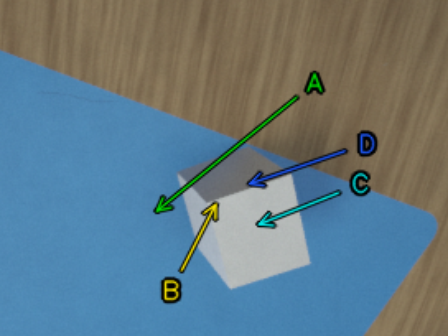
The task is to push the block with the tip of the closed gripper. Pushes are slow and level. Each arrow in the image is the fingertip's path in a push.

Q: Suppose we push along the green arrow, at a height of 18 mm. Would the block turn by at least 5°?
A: Yes.
